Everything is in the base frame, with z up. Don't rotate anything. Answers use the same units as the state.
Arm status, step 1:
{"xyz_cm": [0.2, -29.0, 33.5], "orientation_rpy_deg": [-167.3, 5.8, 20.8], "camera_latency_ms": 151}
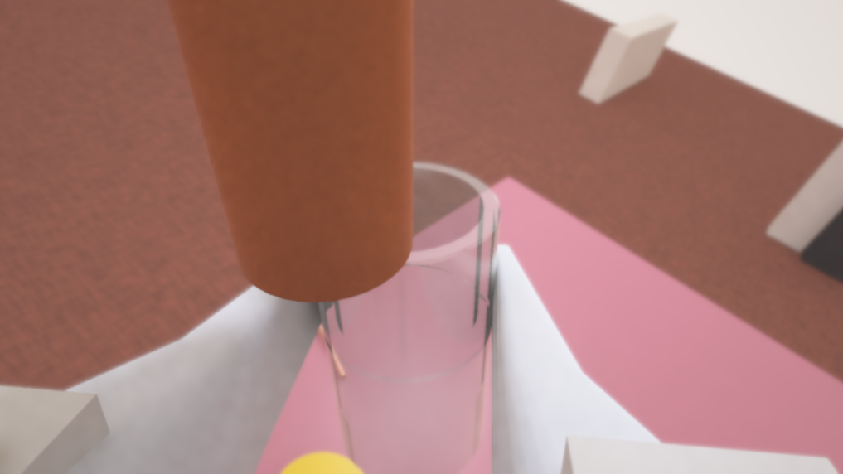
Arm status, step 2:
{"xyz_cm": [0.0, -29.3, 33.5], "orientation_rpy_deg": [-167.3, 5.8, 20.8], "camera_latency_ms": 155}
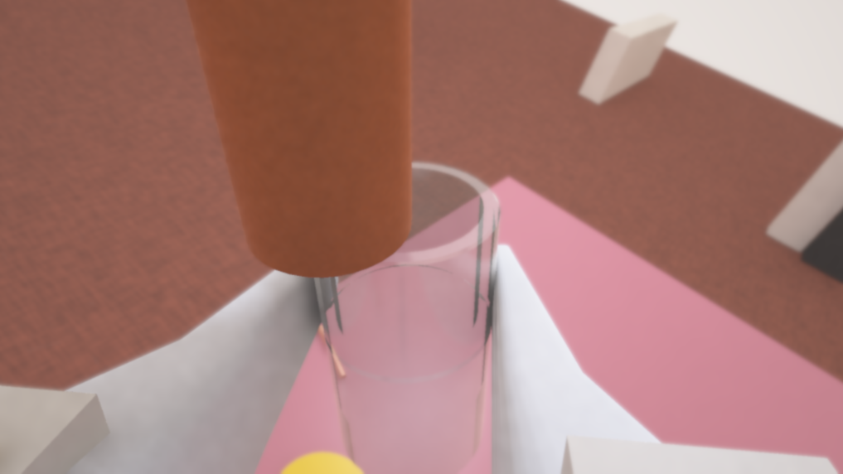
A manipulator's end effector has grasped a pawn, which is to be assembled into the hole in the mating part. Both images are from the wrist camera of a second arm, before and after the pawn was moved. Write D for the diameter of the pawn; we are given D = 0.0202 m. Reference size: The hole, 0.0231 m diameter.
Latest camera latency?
155 ms
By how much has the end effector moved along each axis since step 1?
[-0.2, -0.3, 0.0]
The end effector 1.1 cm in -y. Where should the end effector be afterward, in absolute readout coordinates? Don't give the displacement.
[0.0, -30.4, 33.5]
